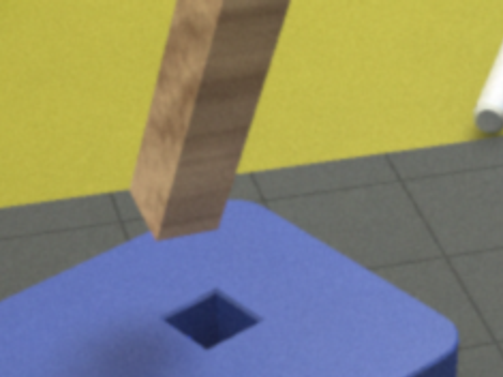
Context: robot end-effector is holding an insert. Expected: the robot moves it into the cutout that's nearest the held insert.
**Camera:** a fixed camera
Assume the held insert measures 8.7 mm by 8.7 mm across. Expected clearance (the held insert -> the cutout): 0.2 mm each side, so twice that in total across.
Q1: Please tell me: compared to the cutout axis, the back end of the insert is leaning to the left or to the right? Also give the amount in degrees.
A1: 13 degrees right
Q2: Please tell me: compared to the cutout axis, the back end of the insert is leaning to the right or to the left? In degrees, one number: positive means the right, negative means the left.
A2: 13
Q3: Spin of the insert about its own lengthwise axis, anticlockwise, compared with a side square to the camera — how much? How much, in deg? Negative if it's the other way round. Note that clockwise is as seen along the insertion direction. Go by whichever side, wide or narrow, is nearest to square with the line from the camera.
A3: 35
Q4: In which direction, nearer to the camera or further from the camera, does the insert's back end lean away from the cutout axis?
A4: Nearer
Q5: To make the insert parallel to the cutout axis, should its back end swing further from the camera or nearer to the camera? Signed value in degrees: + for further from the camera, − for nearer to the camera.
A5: 18
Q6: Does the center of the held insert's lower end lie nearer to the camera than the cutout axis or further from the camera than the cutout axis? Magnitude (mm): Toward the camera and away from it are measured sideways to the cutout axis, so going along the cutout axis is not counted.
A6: 5 mm further
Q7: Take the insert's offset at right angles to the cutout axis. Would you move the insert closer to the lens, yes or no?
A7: Yes
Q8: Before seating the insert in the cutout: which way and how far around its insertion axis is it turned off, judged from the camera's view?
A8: clockwise 15°
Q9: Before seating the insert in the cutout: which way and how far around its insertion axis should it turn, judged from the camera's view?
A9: counterclockwise 15°
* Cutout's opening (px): (211, 318)
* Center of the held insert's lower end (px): (173, 211)
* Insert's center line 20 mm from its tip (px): (204, 102)
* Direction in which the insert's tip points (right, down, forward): [-0.30, 0.52, 0.80]
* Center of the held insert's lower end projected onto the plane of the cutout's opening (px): (180, 297)
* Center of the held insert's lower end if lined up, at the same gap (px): (206, 231)
